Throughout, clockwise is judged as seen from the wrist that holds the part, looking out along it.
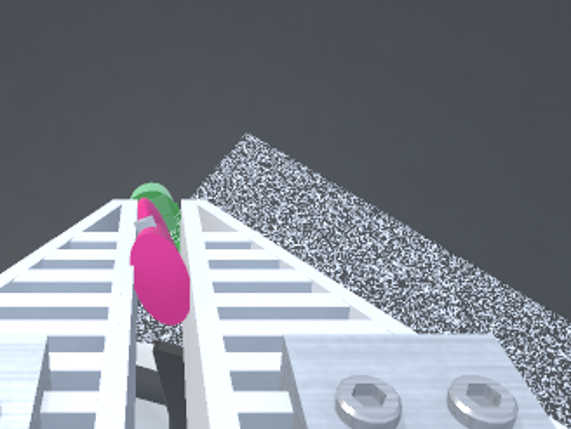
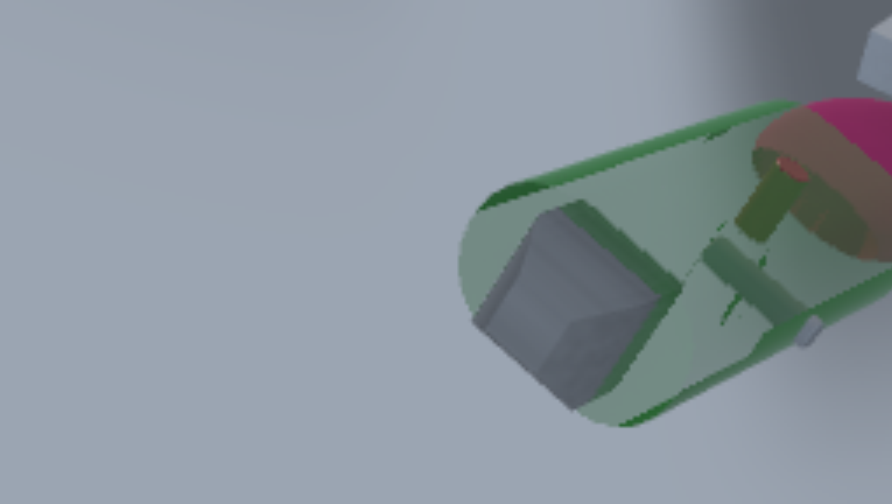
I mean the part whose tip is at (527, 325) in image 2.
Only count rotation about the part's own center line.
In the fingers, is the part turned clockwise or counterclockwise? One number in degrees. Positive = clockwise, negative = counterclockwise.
-21
